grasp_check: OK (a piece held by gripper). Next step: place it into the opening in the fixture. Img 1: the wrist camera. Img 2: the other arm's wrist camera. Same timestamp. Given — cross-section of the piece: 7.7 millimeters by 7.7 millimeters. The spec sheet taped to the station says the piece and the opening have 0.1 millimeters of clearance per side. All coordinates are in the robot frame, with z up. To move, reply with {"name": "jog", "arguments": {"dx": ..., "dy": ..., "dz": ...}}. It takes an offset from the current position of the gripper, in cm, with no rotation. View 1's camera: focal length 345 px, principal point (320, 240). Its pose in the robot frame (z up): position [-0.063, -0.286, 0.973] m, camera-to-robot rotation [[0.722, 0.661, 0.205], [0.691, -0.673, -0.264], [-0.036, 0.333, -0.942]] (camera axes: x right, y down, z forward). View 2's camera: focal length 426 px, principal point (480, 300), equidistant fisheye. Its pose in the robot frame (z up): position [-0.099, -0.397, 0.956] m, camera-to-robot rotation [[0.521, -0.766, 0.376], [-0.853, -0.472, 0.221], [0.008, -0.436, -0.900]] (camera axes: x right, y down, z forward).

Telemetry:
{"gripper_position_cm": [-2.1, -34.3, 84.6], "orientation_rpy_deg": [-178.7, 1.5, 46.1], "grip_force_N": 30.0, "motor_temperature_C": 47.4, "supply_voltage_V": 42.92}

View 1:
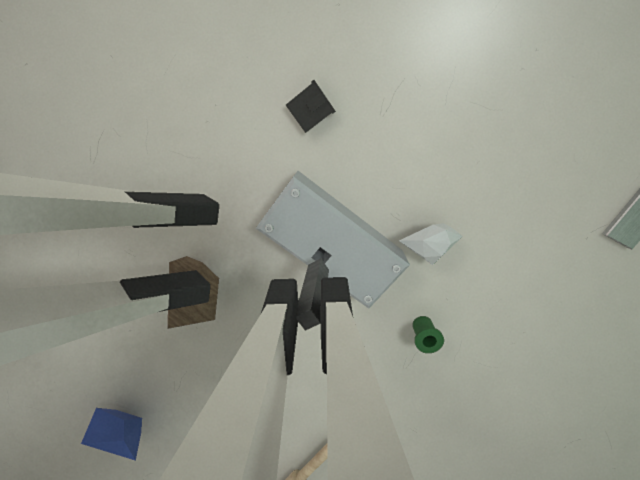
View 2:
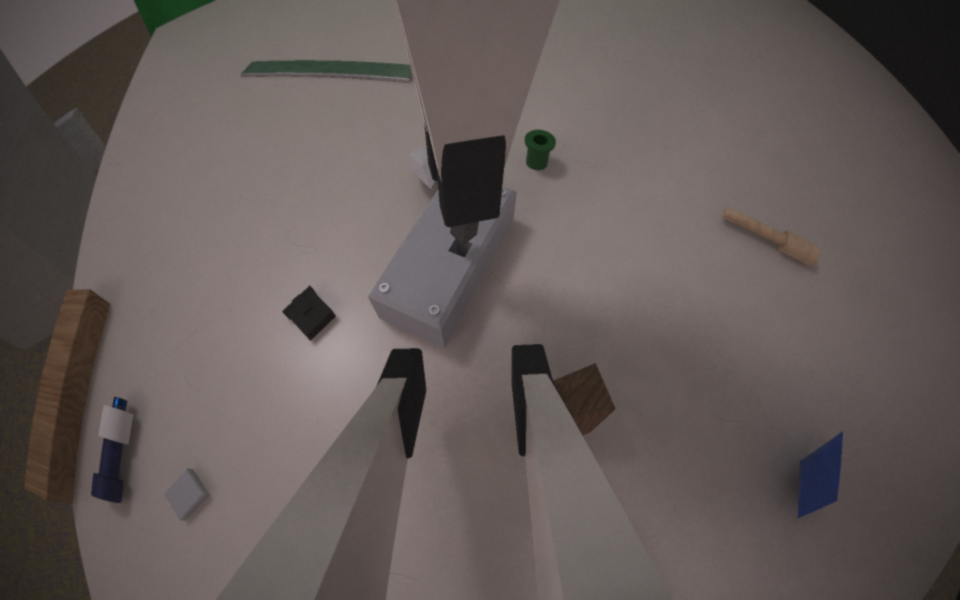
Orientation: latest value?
[-178.7, 1.5, 46.1]
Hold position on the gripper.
{"name": "jog", "arguments": {"dx": 0.0, "dy": 0.0, "dz": 0.0}}
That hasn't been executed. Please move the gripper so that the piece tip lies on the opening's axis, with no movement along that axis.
{"name": "jog", "arguments": {"dx": 0.0, "dy": 0.2, "dz": 0.0}}
